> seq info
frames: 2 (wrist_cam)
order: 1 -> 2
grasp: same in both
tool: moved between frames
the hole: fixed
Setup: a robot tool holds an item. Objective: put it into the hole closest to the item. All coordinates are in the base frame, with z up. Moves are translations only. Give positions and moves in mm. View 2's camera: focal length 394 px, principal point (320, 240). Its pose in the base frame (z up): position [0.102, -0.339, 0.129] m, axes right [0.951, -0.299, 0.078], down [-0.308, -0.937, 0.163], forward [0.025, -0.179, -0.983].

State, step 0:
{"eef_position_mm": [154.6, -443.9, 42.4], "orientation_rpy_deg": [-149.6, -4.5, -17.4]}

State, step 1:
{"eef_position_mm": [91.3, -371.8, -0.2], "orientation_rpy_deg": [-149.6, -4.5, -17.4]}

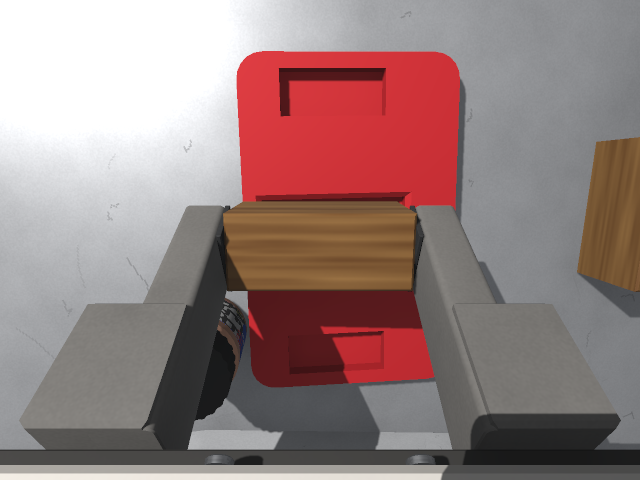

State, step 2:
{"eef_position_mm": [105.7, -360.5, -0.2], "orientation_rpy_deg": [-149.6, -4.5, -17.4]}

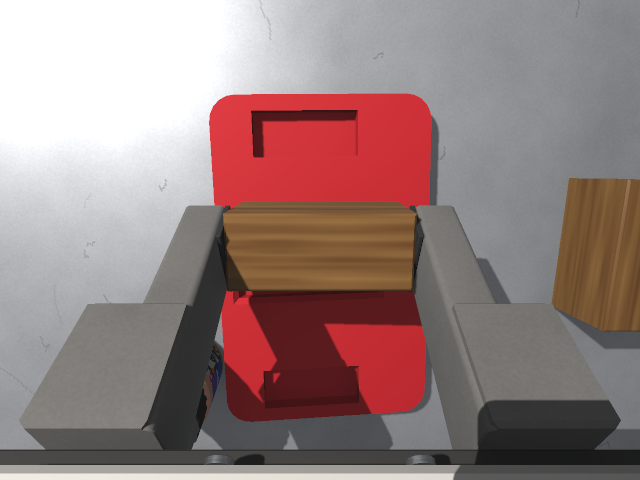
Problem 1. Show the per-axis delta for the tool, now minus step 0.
[-48.9, 83.4, -42.6]

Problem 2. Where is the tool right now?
[105.7, -360.5, -0.2]

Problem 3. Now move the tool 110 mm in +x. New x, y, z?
[215.7, -360.5, -0.2]
